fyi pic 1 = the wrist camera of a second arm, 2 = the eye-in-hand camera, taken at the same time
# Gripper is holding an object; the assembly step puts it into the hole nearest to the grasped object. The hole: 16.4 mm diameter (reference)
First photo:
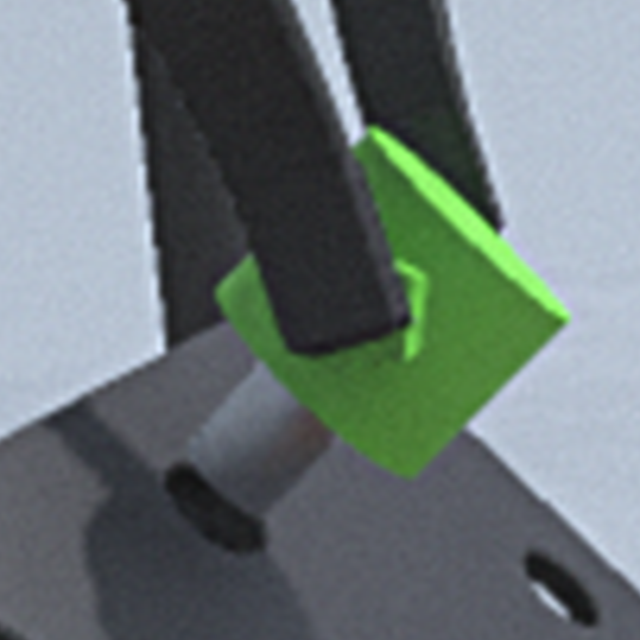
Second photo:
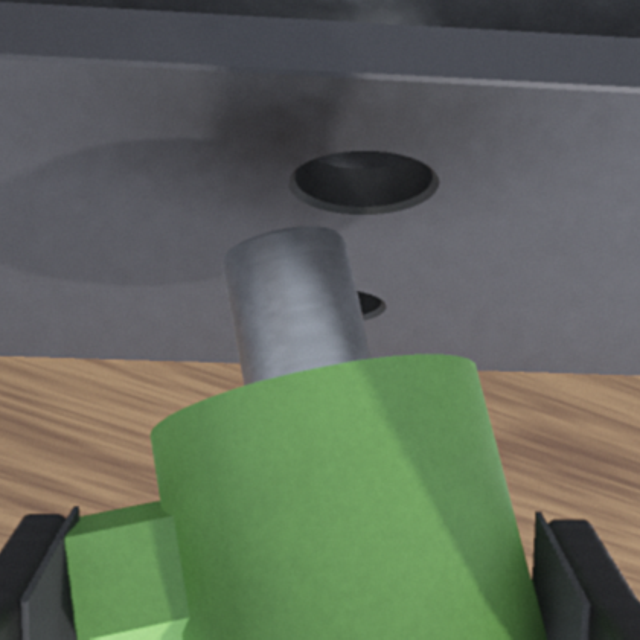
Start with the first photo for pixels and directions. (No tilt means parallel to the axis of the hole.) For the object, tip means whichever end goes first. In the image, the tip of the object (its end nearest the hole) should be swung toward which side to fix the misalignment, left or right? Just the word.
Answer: right
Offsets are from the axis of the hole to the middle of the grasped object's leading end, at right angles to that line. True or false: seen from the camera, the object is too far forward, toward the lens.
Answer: True
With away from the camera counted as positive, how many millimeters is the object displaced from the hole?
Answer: -9 mm
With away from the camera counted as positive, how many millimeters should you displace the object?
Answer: 9 mm
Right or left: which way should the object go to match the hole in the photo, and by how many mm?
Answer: Right, 2 mm
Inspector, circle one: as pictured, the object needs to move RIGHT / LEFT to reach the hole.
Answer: Right
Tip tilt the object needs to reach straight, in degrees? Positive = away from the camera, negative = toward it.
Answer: +12°
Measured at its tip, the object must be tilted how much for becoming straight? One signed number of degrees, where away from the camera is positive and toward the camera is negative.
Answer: +12°
